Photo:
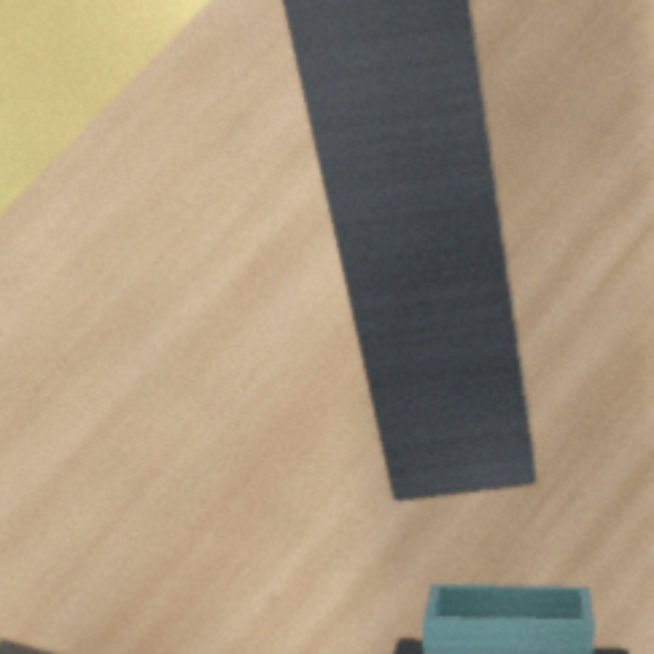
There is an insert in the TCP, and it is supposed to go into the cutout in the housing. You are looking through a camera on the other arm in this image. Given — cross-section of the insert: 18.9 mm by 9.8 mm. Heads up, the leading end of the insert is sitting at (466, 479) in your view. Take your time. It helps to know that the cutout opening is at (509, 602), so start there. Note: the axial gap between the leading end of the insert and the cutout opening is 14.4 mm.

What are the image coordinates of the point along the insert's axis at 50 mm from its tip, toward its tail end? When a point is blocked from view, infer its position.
(393, 73)
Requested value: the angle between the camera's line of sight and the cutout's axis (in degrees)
67 deg
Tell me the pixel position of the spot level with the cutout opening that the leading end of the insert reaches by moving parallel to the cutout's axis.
(466, 579)
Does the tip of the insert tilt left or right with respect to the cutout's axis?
Right
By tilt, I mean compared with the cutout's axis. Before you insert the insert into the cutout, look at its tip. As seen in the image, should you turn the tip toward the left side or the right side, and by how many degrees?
The left side, 9 degrees
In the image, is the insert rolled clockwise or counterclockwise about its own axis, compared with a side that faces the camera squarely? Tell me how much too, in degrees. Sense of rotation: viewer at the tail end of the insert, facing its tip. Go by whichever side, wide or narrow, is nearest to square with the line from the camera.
Clockwise, 6 deg
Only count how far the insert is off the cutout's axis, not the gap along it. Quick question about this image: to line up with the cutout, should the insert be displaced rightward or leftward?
It should be displaced rightward.
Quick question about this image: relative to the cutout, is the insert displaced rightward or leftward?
It's displaced leftward.
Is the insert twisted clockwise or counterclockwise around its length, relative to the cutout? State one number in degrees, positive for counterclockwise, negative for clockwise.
0
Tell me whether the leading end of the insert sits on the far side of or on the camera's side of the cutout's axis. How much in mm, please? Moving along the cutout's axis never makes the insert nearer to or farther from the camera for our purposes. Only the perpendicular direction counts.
Far side, 8.4 mm
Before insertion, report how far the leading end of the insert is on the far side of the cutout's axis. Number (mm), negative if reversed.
8.4
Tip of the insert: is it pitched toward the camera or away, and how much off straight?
Away, 9°
